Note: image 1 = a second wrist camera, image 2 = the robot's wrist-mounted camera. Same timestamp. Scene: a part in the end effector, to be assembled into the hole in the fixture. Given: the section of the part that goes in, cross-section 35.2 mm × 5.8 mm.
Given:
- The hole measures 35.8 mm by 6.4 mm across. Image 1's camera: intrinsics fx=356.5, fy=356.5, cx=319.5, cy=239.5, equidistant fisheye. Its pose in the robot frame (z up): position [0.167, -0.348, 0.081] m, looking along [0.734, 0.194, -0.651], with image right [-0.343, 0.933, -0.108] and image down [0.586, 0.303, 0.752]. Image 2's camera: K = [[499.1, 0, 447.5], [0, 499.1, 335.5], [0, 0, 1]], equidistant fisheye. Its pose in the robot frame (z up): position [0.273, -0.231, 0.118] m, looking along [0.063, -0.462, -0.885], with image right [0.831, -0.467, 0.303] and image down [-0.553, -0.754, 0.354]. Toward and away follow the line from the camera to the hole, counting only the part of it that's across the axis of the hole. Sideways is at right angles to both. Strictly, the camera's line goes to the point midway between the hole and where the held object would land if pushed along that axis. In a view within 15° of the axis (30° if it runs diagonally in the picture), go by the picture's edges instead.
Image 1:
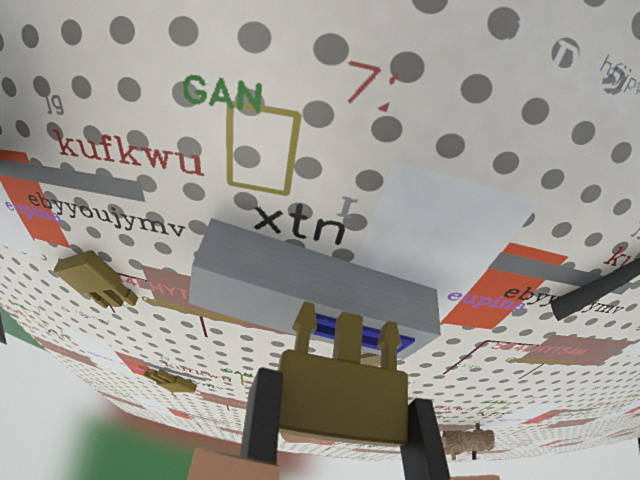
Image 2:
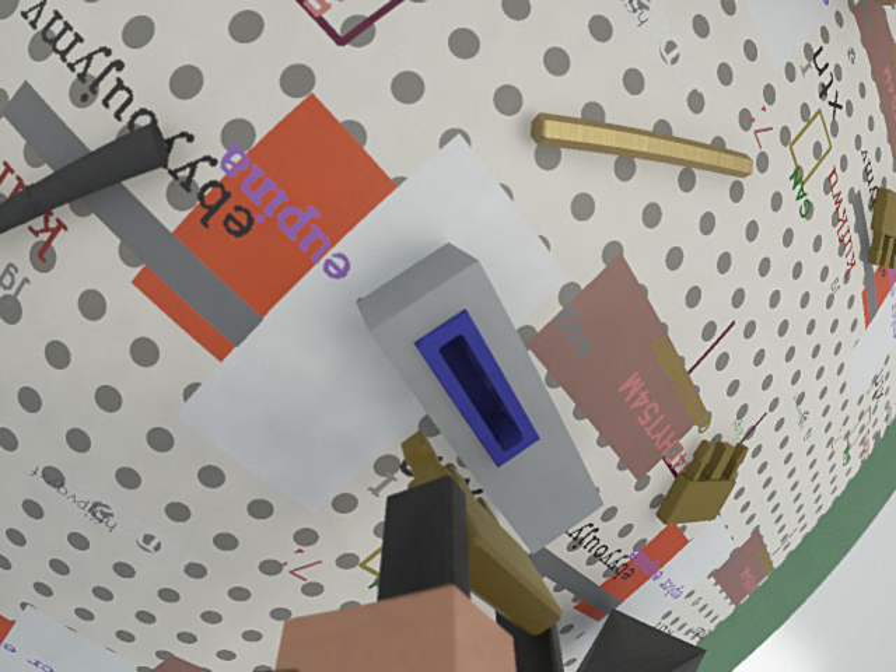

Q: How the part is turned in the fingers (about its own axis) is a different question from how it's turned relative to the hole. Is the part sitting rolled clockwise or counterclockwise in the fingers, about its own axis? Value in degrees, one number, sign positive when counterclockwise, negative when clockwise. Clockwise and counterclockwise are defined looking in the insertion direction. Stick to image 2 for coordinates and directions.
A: 4
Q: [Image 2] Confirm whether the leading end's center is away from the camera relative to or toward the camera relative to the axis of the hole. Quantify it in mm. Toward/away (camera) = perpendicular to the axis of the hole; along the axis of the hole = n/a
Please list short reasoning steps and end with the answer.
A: Image 2: leading end at (446, 476), hole at (485, 398)
Image 1: leading end at (349, 316), hole at (357, 337)
Let g be the gap along the axis, d the offset away from image 2's camera, and s the offset to the right in image 2
s ≈ -17.8 mm
In image 2 it looks 9.2 mm out along the axis: 0.59 g + 0.8 d + 0.1 s = 9.2
In image 1 it looks -6.6 mm out along the axis: 0.9 g - 0.19 d + 0.39 s = -6.6
Solving: g = 2.8 mm, d = 11.6 mm
So: Away, 11.6 mm
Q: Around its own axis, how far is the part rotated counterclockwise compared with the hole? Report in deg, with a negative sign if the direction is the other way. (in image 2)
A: 4
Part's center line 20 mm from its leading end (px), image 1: (344, 375)
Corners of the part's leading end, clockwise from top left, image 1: (304, 301), (397, 322), (390, 329), (299, 309)
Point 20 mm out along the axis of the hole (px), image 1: (353, 388)
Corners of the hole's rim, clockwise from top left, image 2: (437, 349), (461, 332), (525, 438), (504, 453)
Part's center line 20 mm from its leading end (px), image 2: (474, 530)
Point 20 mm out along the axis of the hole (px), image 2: (521, 443)
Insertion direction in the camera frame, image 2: [-0.30, -0.35, 0.88]
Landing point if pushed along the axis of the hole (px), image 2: (443, 469)
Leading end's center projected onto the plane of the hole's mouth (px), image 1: (350, 309)
